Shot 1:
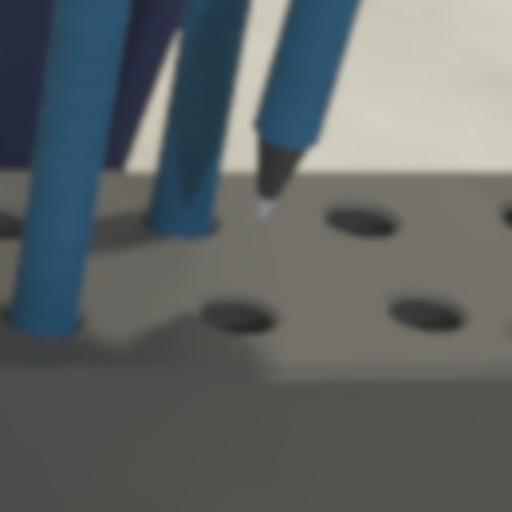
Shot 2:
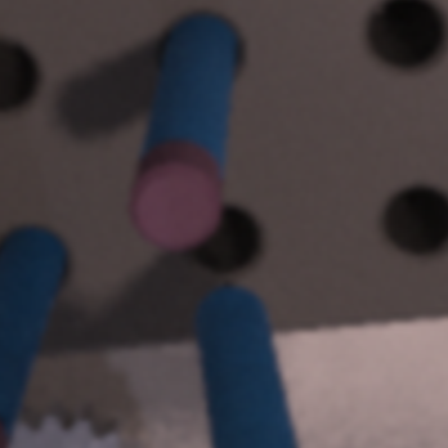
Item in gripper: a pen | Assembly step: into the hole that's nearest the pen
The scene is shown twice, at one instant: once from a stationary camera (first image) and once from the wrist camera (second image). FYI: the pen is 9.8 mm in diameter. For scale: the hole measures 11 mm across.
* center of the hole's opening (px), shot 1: (237, 313)
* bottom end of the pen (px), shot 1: (260, 217)
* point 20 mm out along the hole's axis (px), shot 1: (261, 189)
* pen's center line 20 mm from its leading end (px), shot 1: (298, 90)
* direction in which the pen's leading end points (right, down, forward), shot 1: [-0.19, 0.82, 0.54]
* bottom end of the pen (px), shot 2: (224, 283)
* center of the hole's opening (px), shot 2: (223, 241)
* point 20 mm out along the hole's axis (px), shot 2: (219, 292)
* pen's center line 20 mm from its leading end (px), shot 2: (235, 339)
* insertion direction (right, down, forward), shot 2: [-0.05, -0.56, 0.83]
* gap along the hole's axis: 15.8 mm
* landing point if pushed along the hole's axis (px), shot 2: (227, 244)
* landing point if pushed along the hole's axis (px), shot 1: (241, 314)

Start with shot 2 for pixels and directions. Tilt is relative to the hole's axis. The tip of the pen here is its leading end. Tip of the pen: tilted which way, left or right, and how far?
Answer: 5° to the left

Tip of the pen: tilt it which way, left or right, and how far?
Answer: 5° to the right

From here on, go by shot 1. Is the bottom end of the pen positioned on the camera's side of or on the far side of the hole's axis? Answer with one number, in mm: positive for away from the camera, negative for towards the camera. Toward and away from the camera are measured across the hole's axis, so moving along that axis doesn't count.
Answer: -0.3

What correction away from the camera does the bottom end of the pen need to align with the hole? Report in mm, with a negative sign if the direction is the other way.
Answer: 0.3
